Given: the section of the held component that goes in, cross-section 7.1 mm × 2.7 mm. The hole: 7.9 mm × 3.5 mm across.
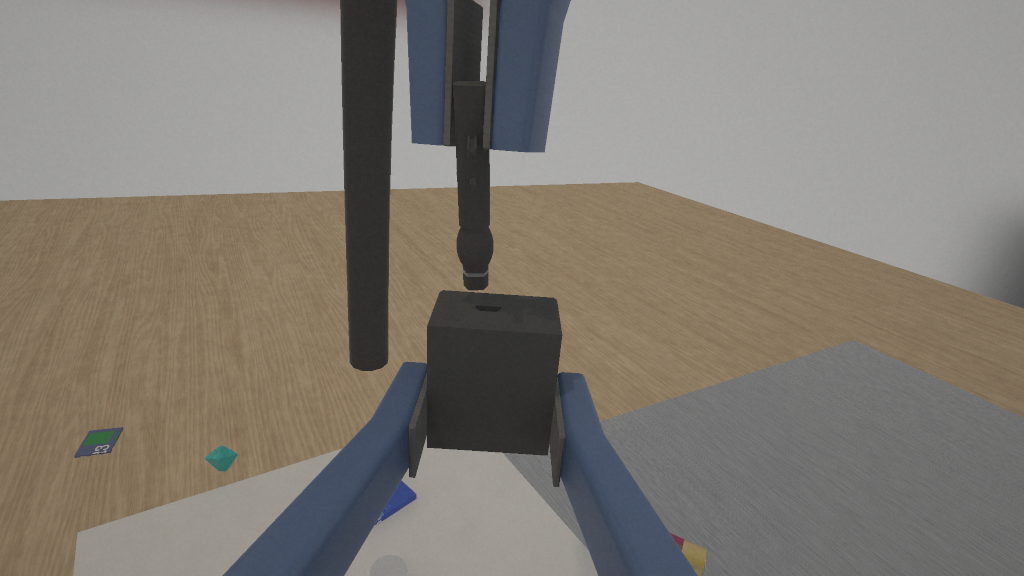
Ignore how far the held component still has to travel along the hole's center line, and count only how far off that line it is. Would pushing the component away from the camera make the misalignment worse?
No

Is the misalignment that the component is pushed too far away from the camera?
No

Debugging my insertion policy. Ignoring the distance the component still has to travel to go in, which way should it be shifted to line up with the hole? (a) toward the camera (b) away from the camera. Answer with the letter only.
b

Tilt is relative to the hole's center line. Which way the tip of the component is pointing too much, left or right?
It points too much to the right.

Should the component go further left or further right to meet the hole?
right

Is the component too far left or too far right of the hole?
left

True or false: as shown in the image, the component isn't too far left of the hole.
False

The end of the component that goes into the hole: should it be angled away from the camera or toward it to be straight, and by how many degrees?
Toward the camera, 10°
